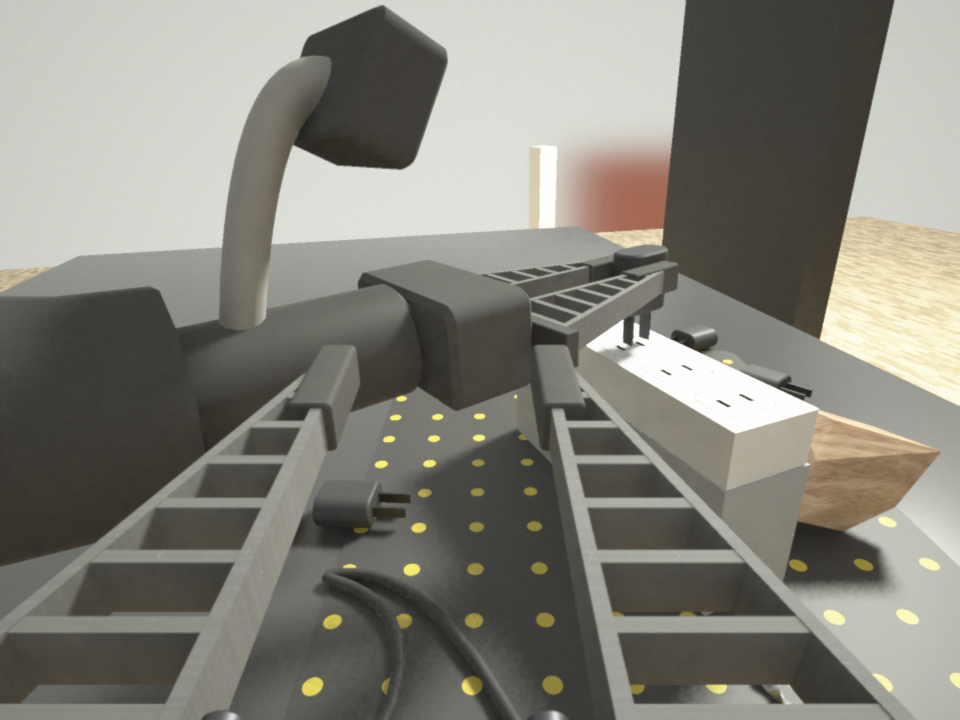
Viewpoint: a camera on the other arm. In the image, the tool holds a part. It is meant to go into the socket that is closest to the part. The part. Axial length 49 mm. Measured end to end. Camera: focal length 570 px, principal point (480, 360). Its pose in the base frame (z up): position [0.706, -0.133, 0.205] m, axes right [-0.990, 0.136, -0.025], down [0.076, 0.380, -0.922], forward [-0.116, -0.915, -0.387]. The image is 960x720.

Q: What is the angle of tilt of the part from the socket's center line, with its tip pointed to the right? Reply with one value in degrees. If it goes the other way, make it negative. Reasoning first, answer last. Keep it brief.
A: Tip at (635, 341)
30 mm back along its center line: (638, 287)
If it were straight, that would be at (640, 287)
The difference has a component of 1.7 px to the left
At about 2.01 px/mm, that's 1.7 / 2.01 = 0.8 mm
Its upper end leans asin(0.8 / 30) = 2° that way, so its tip points to the right
Answer: +2
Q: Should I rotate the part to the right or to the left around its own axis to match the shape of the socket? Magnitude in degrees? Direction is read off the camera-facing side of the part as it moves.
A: Left, 12°
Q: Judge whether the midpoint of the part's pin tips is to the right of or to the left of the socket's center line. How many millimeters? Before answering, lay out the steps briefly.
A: Tip at (635, 341), socket at (630, 345)
Gap along the axis ≈ 1.7 mm
Pushed straight in, it lands at (635, 344)
Its miss has a component of 5.2 px to the right
Scale that way ≈ 1.94 px/mm
Offset = 5.2 / 1.94 = 2.7 mm
Answer: Right, 2.7 mm
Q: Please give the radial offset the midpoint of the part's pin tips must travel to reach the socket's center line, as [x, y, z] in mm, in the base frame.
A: [3.4, 1.1, 0.0]
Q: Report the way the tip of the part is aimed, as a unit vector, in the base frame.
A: [-0.03, 0.01, -1.00]
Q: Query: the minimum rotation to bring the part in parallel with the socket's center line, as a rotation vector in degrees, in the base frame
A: [0, -2, 0]
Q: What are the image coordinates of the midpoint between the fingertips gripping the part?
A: (647, 270)
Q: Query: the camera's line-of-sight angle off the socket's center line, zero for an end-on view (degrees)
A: 69°
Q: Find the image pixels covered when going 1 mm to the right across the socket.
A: 1.9
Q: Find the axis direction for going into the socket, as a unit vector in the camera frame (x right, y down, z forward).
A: [0.03, 0.92, 0.39]
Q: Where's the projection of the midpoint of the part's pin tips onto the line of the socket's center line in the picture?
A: (630, 342)
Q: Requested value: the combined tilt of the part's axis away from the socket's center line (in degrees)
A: 2°
